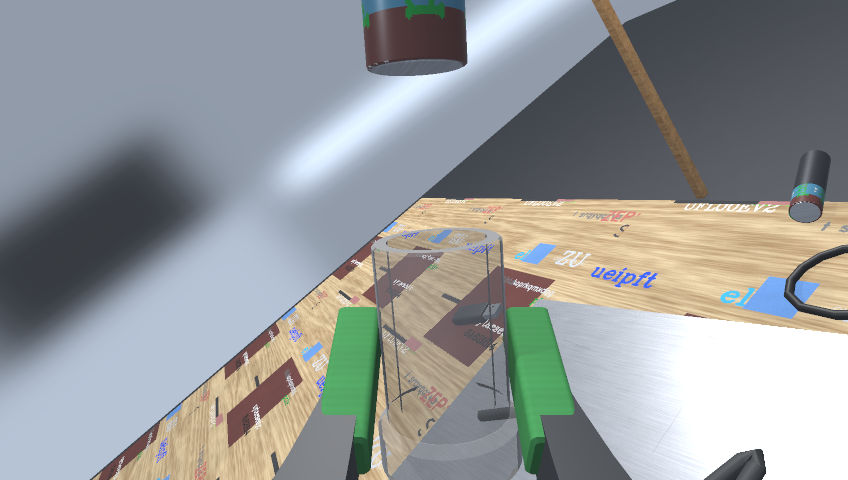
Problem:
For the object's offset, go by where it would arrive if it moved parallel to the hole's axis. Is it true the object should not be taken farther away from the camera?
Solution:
Yes
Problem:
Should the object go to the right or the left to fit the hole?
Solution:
It should go to the right.
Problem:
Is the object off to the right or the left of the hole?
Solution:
It's off to the left.
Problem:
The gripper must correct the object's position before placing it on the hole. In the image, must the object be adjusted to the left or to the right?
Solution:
To the right
